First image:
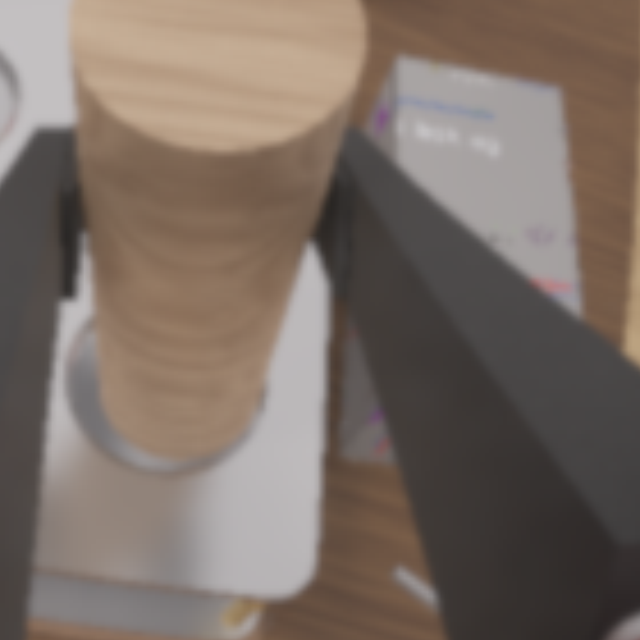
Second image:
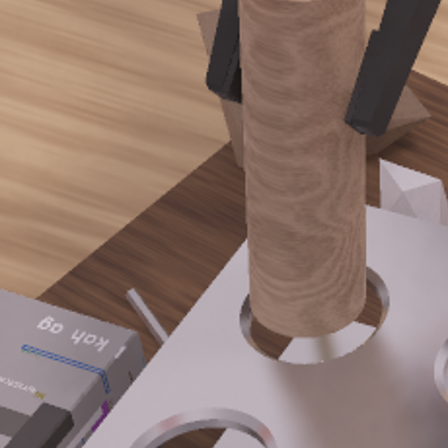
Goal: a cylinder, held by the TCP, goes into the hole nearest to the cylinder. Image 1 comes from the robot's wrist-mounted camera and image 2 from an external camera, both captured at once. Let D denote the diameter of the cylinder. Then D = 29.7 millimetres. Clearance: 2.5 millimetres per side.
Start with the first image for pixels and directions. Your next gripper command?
Tilt the cylinder's top 5° right and 5° away from the camera, pivoting on its leading end. Shift the cylinder 2.8 mm left. Then slide it straight in.
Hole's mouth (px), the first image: (166, 379)
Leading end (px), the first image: (180, 384)
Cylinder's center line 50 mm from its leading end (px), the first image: (192, 272)
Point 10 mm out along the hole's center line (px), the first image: (173, 358)
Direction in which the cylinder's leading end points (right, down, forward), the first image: [0.00, 0.53, 0.85]
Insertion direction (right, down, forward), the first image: [-0.11, 0.57, 0.81]
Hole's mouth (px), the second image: (314, 309)
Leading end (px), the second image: (308, 297)
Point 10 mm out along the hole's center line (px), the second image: (309, 281)
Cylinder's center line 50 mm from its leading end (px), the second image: (305, 151)
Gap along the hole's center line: 2.0 mm
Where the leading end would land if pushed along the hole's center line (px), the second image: (309, 302)
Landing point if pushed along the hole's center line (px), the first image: (178, 388)
